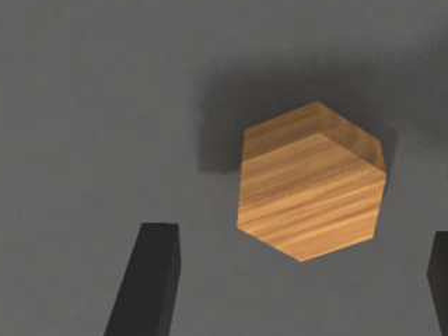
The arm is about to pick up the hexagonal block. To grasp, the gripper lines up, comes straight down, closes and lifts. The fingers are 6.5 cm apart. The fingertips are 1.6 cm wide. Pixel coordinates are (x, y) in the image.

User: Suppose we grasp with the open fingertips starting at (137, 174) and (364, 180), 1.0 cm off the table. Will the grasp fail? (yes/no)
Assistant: yes
